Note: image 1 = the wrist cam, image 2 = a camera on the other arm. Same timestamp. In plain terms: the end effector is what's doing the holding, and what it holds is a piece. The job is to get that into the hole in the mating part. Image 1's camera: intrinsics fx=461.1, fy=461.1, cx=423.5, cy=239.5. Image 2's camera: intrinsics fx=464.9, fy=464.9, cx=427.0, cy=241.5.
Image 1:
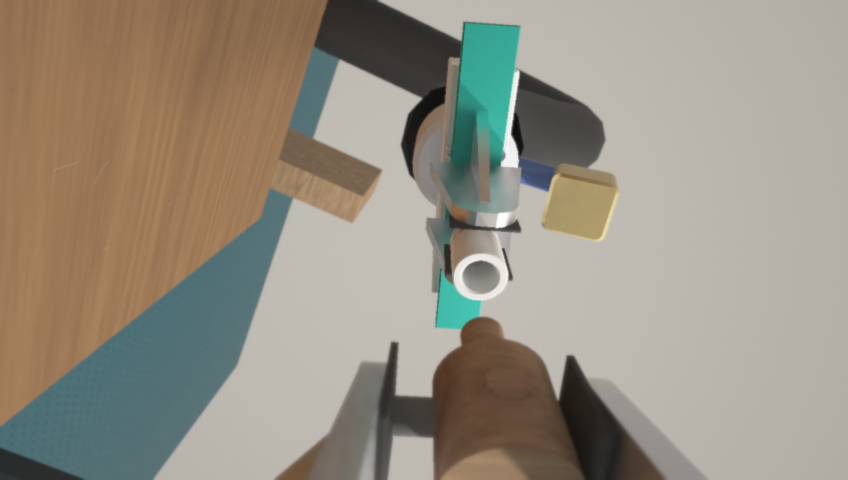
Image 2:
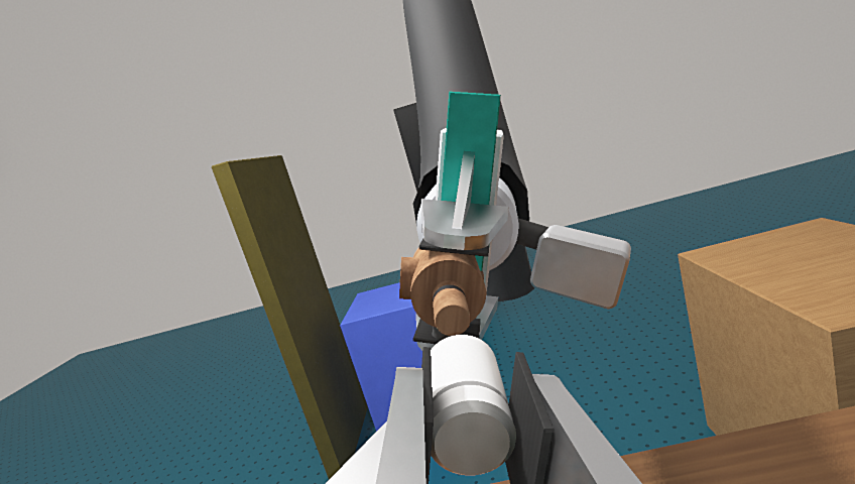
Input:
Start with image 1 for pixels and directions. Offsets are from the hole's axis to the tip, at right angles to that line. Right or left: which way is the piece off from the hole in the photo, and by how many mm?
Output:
Left, 1.8 mm
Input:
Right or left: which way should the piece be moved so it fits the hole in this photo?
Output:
right
